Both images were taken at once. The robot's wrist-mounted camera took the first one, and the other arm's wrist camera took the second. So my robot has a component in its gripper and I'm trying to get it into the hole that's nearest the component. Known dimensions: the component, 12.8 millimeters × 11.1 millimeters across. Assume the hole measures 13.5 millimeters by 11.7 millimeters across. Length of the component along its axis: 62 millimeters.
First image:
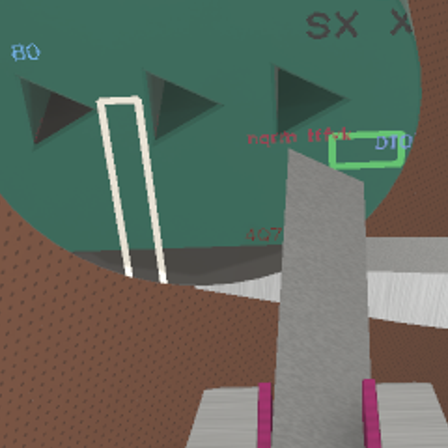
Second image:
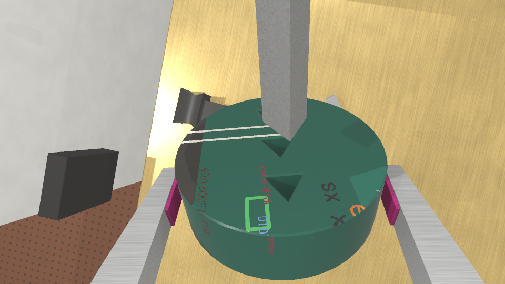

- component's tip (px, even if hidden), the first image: [314, 181]
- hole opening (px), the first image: [298, 102]
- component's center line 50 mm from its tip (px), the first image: [308, 422]
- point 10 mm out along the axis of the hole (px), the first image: [299, 133]
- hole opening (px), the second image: [285, 182]
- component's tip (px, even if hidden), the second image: [286, 128]
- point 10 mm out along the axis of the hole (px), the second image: [285, 160]
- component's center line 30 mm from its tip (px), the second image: [285, 17]
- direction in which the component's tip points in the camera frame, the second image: [0.06, 0.81, 0.59]
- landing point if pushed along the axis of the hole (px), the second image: [286, 187]
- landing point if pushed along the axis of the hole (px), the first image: [311, 100]
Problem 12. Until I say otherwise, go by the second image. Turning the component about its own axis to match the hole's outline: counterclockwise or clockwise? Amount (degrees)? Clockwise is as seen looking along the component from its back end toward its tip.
clockwise, 0.4 deg
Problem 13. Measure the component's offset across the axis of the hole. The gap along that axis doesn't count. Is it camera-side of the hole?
Yes.
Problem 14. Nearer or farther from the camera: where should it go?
farther
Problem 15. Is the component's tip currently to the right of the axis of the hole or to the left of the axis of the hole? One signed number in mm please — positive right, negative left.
0.4
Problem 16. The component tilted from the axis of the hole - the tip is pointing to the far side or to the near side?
near side
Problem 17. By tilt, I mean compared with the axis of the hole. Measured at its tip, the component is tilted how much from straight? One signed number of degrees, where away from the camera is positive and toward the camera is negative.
-2.1°
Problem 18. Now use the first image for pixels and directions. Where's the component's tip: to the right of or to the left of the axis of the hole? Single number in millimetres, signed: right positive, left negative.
2.2
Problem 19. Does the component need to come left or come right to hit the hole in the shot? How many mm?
Left, 2.2 mm
